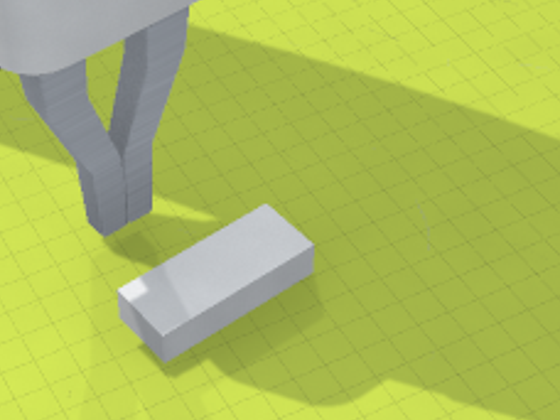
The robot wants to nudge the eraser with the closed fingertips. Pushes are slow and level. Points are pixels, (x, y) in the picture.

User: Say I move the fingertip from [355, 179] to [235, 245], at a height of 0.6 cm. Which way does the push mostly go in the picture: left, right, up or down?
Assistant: left

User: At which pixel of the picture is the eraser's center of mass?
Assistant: [216, 281]

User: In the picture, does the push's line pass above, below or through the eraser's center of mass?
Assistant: Above it

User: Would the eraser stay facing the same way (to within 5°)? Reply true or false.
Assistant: false
